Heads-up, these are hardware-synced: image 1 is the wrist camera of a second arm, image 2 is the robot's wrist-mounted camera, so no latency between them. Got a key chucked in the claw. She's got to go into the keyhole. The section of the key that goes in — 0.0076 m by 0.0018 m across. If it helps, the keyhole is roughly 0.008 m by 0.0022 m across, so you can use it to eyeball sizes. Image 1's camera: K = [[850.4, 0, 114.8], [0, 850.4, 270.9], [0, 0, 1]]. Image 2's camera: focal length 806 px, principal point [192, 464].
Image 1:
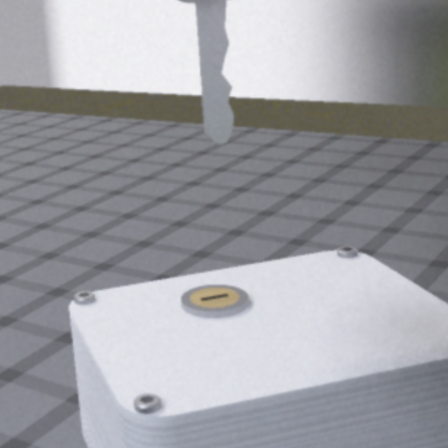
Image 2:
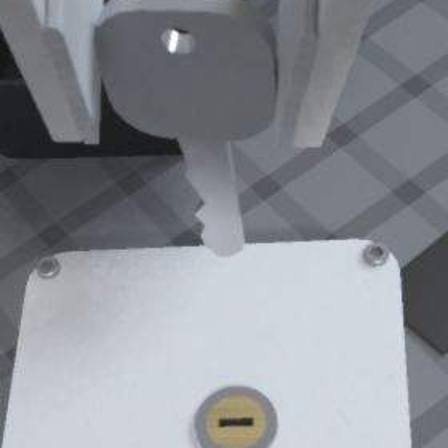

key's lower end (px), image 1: [221, 143]
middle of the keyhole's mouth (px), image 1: [214, 297]
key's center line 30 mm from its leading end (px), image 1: [212, 15]
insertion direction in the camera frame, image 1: [0.08, 0.93, 0.37]
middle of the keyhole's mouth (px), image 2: [236, 422]
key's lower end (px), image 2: [224, 252]
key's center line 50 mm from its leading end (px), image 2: [182, 40]
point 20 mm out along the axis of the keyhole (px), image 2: [228, 380]
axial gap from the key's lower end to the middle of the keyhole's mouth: 46.2 mm
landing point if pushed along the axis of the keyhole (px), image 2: [242, 376]
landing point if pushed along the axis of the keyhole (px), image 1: [226, 314]
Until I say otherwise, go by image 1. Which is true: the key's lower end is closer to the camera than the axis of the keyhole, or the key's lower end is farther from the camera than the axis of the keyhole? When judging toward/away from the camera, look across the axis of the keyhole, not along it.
closer
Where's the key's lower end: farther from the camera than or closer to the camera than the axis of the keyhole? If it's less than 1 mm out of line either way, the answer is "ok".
closer
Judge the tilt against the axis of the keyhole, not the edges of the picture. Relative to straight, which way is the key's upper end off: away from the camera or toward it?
Its upper end is off away from the camera.
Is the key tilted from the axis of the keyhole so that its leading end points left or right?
right
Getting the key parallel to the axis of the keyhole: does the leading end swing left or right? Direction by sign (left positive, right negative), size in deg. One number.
2
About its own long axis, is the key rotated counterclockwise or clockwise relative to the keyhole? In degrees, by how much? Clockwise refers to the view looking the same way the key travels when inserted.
clockwise, 8°
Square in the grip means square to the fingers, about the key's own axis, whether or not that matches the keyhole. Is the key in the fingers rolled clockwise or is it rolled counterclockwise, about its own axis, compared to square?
clockwise
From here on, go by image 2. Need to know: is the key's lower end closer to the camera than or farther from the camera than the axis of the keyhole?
farther
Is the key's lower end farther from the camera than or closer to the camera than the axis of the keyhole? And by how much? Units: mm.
farther, 11.5 mm
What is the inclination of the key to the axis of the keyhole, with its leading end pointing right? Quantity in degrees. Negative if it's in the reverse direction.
2
